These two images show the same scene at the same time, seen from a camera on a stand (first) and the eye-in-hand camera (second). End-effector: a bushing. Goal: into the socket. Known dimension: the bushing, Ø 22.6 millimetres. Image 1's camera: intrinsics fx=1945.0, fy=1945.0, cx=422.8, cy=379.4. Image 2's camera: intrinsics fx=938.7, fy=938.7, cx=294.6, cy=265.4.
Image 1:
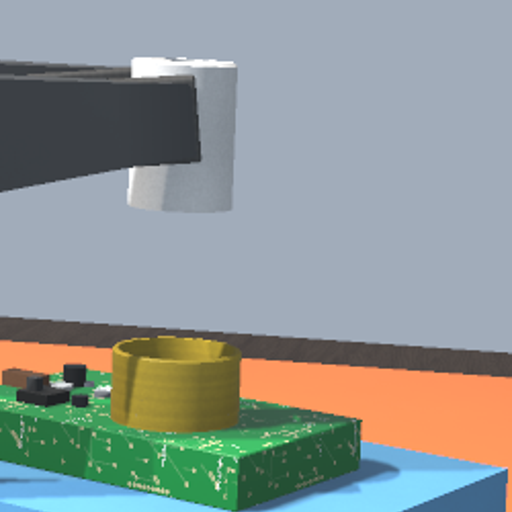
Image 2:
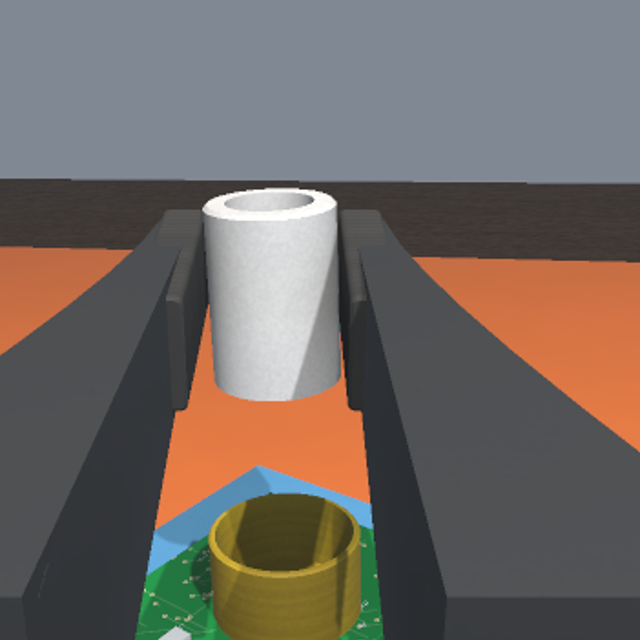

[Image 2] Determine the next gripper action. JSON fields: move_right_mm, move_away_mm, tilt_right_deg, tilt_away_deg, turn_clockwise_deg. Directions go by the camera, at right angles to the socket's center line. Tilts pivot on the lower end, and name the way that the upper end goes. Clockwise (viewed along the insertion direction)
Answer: {"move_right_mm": 0.0, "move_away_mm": 0.4, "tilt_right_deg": 0, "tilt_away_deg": 0, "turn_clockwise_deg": 0}
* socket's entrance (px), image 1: (177, 348)
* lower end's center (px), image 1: (180, 206)
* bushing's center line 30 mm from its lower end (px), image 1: (185, 67)
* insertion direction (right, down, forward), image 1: [-0.06, 0.98, 0.20]
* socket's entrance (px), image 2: (284, 530)
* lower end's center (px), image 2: (277, 375)
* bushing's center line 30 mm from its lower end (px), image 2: (269, 210)
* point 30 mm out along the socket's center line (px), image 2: (278, 382)
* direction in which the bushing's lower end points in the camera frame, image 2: [0.04, 0.96, 0.28]
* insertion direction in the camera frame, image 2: [0.03, 0.96, 0.28]
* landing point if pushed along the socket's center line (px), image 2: (284, 531)
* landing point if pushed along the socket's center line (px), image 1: (175, 348)
